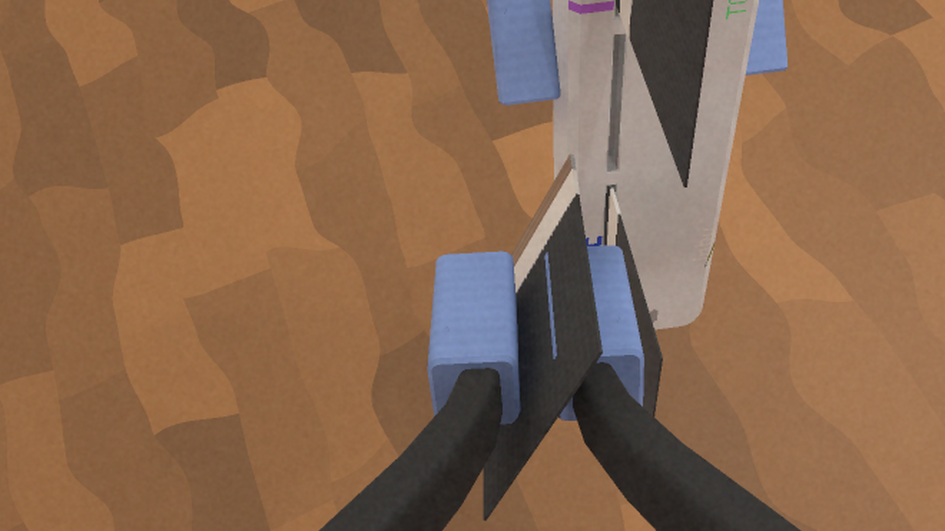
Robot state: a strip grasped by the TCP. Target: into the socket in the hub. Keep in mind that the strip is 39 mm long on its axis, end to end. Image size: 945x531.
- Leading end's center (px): (526, 232)
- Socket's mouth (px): (616, 108)
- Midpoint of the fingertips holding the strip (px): (530, 280)
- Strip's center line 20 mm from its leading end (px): (532, 324)
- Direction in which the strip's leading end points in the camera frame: [0.01, -0.54, 0.84]
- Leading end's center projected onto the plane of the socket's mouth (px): (504, 118)
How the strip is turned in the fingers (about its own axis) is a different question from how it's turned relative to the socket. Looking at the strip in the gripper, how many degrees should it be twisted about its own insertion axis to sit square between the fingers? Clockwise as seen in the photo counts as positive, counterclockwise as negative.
-28.7°
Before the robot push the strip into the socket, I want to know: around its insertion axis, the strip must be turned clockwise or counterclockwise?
Counterclockwise
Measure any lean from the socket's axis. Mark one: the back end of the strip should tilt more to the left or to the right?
right
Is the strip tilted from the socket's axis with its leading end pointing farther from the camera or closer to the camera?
Farther
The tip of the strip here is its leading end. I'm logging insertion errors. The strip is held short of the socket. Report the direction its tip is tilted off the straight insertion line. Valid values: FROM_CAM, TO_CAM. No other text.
FROM_CAM
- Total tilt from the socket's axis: 15.8°
